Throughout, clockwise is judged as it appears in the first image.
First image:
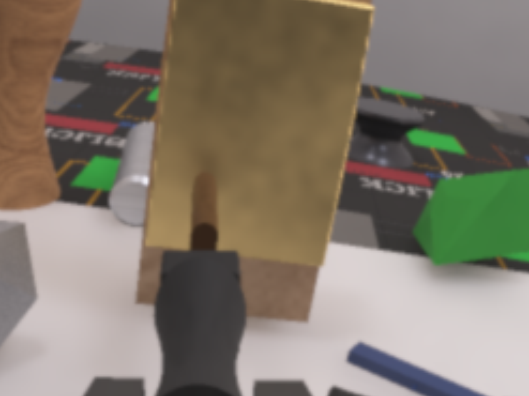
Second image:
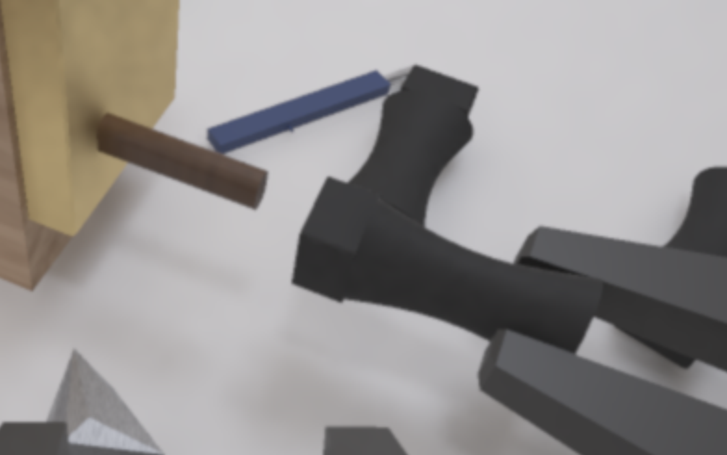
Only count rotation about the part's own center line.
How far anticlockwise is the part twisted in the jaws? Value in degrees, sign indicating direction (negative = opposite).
1
